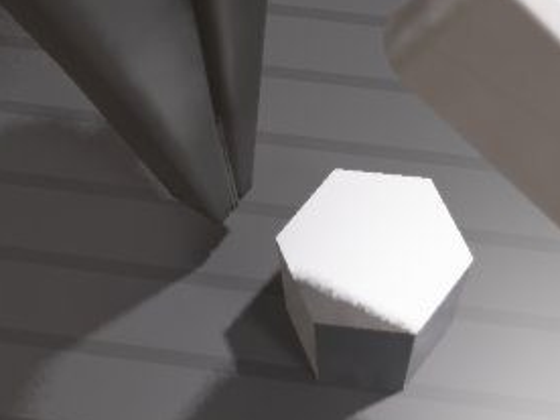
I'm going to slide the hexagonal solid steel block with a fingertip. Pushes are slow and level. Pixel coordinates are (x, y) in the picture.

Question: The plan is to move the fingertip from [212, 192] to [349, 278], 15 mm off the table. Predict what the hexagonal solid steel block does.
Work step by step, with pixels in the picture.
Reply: In the picture, it goes mostly right.
The center of mass is at [370, 286]. Projected to the push's height, it's at [370, 291].
The push's line passes through the center of mass.
Pushing right, through the center of mass, slides it with almost no turn.
Answer: It slides along with almost no turn.
